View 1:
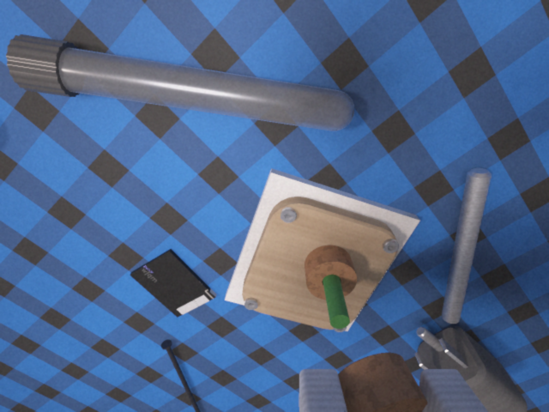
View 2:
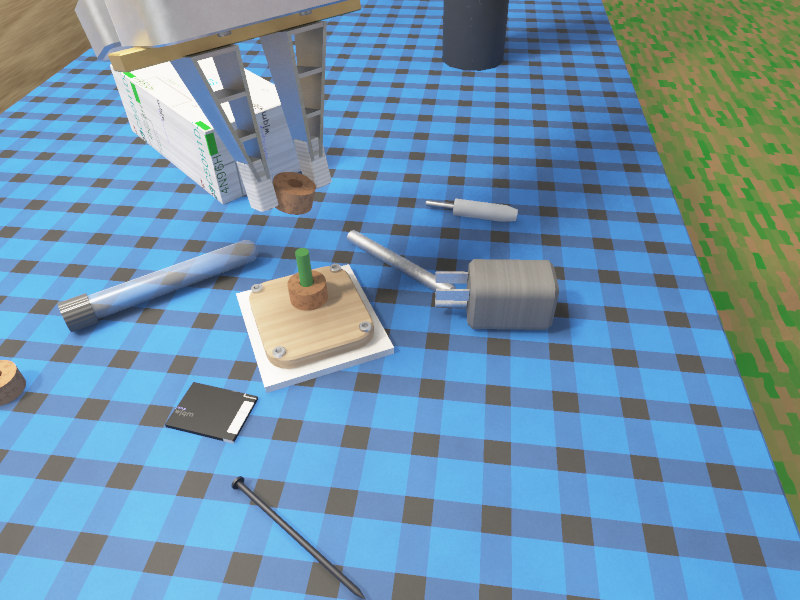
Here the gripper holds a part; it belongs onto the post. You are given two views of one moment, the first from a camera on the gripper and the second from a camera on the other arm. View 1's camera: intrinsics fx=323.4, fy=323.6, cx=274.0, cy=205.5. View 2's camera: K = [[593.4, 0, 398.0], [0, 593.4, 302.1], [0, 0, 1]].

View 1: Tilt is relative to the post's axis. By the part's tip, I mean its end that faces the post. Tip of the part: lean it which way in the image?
Right

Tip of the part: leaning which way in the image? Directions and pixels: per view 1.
Left

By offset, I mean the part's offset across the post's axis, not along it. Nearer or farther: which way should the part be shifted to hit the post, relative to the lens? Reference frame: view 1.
Farther

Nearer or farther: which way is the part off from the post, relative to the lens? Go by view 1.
Nearer

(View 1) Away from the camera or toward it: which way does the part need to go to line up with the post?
away

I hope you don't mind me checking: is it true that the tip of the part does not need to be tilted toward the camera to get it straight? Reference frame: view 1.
Yes

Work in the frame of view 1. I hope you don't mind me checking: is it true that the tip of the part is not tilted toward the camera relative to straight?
No

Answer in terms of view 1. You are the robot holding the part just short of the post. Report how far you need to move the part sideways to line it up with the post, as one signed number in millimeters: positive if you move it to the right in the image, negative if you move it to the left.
-4.3 mm
